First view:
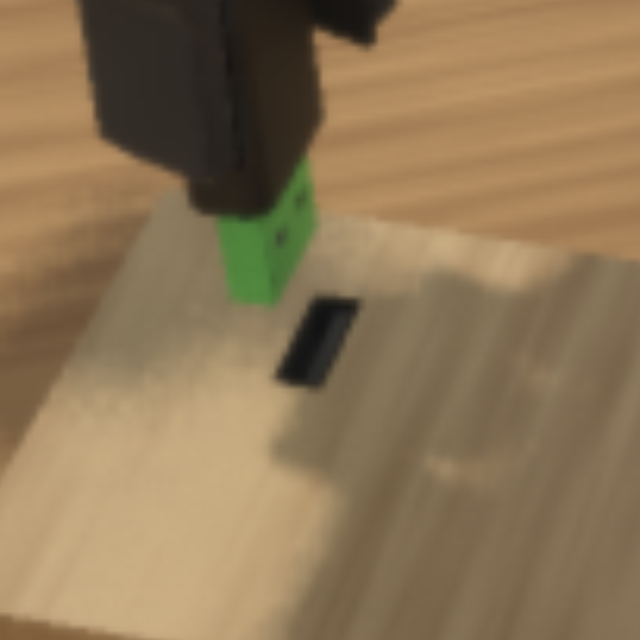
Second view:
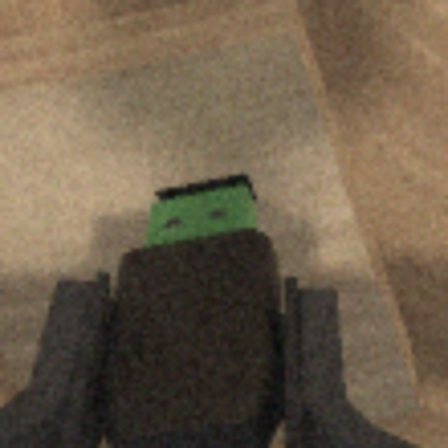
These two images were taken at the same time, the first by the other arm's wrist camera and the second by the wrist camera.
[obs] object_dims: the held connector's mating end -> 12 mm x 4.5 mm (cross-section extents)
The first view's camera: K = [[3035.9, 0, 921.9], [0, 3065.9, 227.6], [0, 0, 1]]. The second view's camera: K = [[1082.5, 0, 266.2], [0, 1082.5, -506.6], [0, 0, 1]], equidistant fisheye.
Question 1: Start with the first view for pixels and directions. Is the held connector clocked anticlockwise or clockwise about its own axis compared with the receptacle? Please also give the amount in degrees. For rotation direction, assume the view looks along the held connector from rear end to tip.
0°

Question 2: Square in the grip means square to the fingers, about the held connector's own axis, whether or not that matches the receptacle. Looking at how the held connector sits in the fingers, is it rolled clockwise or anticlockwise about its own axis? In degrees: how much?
anticlockwise, 15°

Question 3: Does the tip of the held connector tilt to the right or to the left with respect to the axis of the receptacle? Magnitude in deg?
right, 1°
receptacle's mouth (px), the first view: (317, 340)
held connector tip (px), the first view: (275, 263)
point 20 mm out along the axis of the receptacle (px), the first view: (297, 177)
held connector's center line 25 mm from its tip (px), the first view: (239, 44)
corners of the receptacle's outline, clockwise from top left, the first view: (314, 292), (364, 300), (321, 390), (270, 382)
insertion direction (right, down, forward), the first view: [-0.04, 0.75, 0.66]
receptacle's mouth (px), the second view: (206, 196)
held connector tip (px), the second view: (203, 207)
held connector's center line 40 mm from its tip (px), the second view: (187, 431)
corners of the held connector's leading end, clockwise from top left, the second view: (150, 202), (246, 183), (256, 211), (161, 229)
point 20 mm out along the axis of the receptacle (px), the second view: (198, 291)
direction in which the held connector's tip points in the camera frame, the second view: [-0.02, 0.06, 1.00]
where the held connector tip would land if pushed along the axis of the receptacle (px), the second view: (206, 172)
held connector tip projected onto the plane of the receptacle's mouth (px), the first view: (283, 326)
